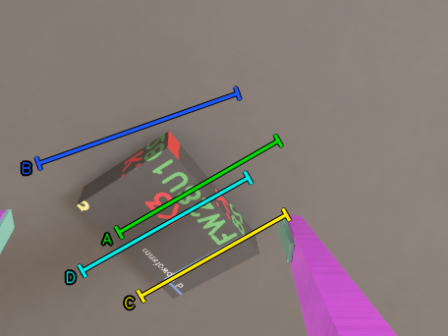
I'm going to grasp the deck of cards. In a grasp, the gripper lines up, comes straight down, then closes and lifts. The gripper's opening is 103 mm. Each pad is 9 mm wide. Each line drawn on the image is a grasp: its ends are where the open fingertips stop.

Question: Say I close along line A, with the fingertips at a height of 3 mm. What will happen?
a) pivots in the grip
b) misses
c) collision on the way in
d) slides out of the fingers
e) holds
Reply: e
